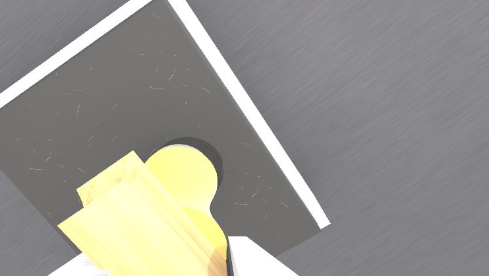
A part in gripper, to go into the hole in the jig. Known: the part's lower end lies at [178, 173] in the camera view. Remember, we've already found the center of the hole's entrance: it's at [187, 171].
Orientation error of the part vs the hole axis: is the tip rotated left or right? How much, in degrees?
0 degrees
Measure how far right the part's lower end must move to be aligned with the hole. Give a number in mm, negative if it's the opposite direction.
3
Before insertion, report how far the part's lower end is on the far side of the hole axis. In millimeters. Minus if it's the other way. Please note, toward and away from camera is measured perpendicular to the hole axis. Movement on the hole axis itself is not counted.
0
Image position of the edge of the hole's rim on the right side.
[224, 172]
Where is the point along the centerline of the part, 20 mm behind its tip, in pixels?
[177, 205]
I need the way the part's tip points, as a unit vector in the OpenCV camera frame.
[0.00, -0.29, 0.96]
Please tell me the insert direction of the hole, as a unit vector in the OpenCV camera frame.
[0.00, -0.29, 0.96]
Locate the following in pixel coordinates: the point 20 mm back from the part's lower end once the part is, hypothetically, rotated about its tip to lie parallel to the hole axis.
[177, 205]
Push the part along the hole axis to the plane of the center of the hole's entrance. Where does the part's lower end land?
[178, 172]
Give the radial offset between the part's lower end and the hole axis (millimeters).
3
